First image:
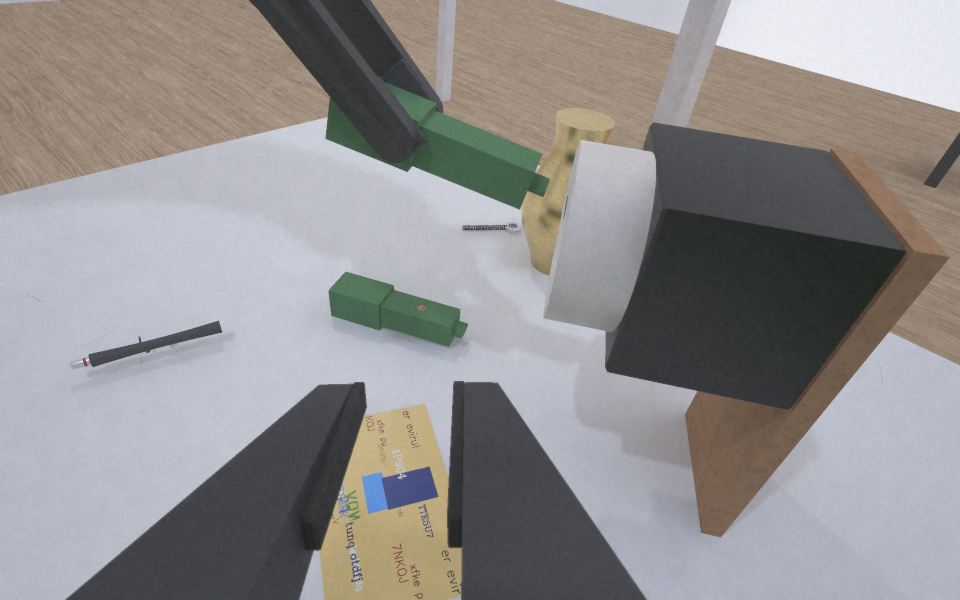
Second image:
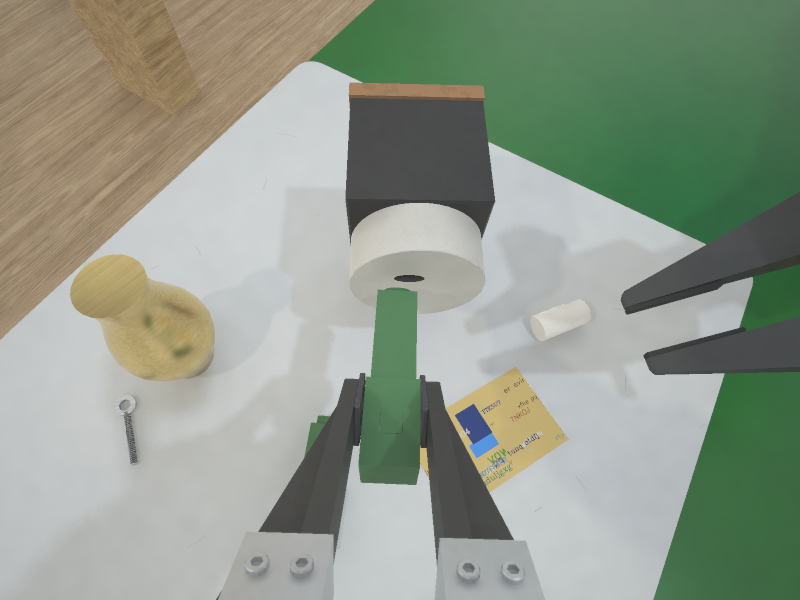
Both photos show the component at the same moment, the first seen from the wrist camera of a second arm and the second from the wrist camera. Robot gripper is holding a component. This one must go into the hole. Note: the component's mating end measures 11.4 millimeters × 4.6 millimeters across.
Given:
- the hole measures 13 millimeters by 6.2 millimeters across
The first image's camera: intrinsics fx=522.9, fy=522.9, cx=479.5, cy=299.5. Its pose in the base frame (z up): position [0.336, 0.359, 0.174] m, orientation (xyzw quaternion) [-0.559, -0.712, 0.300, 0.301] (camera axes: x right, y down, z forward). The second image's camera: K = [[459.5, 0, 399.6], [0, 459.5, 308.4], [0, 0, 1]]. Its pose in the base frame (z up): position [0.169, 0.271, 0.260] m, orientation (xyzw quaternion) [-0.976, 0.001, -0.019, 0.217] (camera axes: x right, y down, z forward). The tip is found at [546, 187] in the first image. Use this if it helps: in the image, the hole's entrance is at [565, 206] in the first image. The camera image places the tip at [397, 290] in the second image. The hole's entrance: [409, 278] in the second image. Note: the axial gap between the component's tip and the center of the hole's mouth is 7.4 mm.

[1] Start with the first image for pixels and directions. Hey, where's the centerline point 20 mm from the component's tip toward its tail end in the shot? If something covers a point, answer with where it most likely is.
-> [491, 165]
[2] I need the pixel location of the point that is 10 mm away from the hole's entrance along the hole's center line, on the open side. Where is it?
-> [535, 201]
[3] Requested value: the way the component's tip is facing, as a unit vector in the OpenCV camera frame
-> [0.93, 0.38, 0.00]
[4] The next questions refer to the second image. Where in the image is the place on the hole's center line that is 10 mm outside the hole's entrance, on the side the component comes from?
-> [409, 299]
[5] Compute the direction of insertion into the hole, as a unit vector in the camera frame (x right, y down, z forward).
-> [-0.01, -0.91, 0.42]
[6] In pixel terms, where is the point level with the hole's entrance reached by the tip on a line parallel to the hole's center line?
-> [397, 275]
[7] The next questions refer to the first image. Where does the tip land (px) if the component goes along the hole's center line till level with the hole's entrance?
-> [568, 191]
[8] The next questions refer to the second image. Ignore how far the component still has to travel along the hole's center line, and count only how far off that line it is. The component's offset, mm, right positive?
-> -4.9 mm
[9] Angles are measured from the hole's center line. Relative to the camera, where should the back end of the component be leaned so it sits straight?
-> Away from the camera
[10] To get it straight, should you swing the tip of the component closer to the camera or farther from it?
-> closer
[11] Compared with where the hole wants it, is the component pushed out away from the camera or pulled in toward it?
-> Pulled in
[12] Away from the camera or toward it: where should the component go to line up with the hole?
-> Away from it
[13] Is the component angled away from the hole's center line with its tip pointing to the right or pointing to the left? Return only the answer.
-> right
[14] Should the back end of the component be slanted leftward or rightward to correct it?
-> It should be slanted rightward.
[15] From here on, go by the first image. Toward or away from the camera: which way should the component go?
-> Toward the camera
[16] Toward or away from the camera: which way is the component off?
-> Away from the camera
